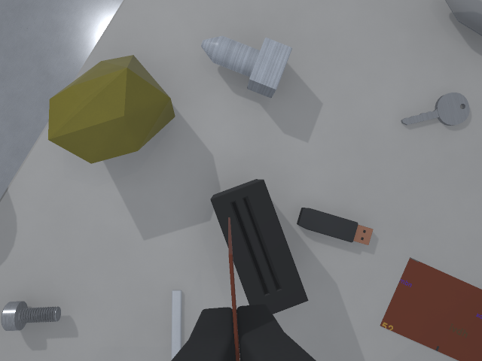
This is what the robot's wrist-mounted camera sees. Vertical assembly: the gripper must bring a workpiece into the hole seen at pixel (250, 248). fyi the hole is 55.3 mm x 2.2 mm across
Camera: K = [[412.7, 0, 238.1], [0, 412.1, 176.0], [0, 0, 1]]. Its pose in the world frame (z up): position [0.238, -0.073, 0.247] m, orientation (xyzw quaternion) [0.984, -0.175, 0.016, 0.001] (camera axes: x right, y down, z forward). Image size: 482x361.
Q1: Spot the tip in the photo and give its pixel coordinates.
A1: (233, 278)
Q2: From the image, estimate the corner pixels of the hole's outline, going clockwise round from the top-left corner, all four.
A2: (231, 203), (235, 202), (268, 293), (265, 294)
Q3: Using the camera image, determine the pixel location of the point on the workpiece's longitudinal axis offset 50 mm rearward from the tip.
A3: (235, 318)
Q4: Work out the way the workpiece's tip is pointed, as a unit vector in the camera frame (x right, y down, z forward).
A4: [-0.03, 0.00, 1.00]
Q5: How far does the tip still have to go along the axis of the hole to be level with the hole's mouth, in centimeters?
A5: Unclear from nearly end-on: probably 3.60 to 6.00 cm. A look from the side would settle it.
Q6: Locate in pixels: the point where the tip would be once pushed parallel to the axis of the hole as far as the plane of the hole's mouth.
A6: (231, 255)
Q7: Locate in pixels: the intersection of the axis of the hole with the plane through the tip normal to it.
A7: (257, 269)
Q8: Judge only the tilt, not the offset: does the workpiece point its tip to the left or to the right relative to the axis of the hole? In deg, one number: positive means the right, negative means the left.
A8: 0
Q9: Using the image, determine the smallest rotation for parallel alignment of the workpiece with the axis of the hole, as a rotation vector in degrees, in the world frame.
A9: [0, 0, 0]
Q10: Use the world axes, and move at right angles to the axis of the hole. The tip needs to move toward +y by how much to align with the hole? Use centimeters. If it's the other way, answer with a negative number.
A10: 0.03
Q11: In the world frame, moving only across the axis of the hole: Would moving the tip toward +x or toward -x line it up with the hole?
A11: +x
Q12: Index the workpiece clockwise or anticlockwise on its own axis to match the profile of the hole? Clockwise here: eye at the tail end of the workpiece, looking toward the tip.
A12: Anticlockwise
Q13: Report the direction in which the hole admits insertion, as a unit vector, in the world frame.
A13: [0.00, 0.00, -1.00]
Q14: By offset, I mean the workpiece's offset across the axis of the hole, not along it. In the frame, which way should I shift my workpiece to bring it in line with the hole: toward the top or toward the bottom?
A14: top
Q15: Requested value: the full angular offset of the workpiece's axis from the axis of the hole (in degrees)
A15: 0 deg
